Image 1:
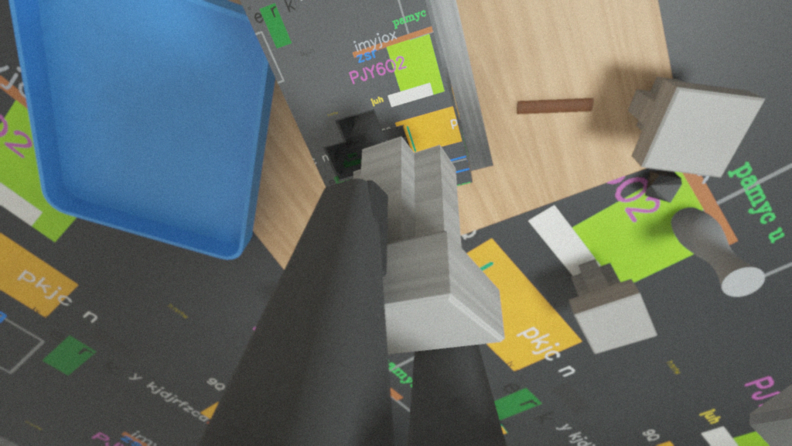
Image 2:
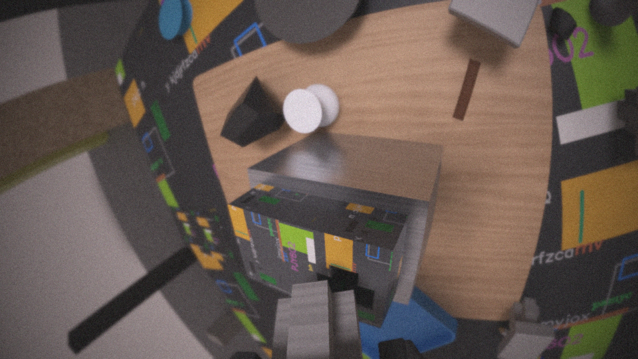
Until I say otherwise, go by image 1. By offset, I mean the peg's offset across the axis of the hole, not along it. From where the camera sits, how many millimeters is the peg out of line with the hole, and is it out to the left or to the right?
11.7 mm, to the right

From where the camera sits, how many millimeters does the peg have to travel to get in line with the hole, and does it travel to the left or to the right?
11.7 mm, to the left

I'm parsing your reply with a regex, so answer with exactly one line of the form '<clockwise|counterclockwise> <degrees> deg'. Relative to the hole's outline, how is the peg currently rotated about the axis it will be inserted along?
counterclockwise 8 deg

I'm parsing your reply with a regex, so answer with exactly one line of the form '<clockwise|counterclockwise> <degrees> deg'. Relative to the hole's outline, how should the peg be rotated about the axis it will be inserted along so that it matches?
clockwise 8 deg

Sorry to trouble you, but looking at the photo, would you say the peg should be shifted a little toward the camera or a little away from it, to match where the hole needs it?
away

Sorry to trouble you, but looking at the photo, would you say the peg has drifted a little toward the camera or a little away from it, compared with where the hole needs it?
toward

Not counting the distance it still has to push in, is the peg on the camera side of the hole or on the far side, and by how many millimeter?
On the camera side, 8.0 mm.

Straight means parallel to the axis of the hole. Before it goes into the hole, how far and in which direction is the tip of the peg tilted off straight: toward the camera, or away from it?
27° toward the camera

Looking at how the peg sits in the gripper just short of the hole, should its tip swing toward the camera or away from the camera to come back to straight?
Its tip should swing 27° away from the camera.

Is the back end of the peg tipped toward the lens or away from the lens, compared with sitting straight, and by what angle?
Away from the lens, 27°

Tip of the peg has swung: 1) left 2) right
1

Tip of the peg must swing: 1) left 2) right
2

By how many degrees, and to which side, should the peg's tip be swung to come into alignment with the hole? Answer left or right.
11 degrees, right
